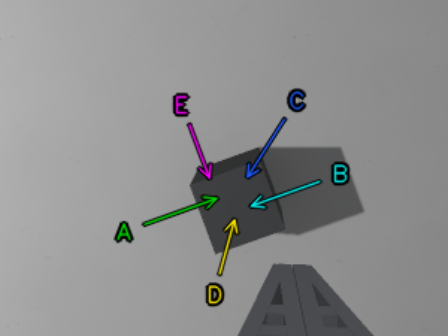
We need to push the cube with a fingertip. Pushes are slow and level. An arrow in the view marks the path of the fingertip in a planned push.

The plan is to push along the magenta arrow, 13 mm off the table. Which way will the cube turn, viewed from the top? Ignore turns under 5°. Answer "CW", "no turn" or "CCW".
CCW
